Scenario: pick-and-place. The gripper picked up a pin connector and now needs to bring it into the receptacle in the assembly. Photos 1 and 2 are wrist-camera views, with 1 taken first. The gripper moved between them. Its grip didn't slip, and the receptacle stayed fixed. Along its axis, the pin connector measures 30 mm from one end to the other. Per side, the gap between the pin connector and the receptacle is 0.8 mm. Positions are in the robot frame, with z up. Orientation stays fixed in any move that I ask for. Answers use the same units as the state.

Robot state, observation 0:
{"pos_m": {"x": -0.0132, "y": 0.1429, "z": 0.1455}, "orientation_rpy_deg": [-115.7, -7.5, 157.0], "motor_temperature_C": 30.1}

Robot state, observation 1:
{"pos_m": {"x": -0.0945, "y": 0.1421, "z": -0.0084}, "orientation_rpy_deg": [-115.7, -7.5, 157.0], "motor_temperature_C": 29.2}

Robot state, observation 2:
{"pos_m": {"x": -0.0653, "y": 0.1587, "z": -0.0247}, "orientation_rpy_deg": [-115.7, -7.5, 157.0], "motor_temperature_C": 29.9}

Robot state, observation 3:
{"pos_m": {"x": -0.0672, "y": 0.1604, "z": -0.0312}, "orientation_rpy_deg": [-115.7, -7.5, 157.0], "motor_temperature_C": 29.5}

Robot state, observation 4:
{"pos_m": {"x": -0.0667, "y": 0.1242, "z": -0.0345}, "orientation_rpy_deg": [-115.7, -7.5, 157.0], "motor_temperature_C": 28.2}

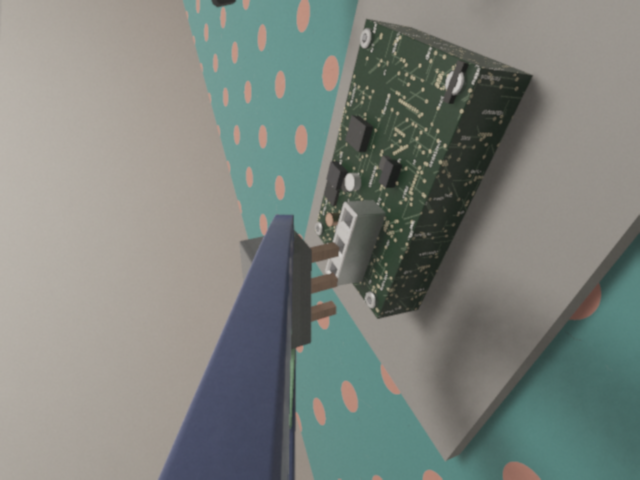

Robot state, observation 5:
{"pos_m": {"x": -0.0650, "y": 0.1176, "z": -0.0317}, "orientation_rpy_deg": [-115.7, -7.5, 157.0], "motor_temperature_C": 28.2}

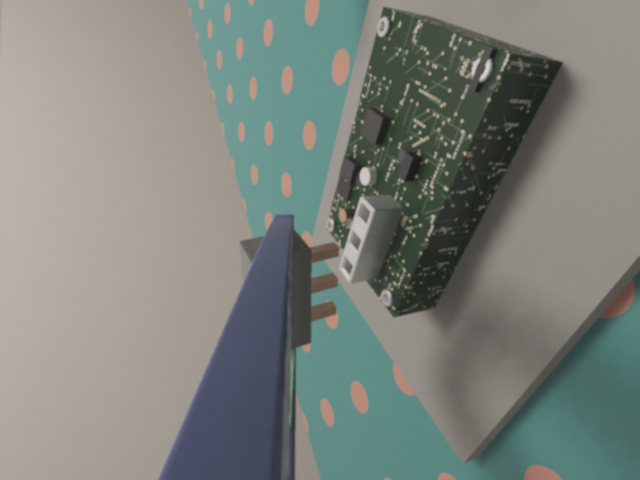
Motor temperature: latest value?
28.2 C

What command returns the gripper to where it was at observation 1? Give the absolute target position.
{"x": -0.0945, "y": 0.1421, "z": -0.0084}

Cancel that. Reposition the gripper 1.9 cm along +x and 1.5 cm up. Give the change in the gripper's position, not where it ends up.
{"x": 0.0190, "y": 0.0000, "z": 0.0150}
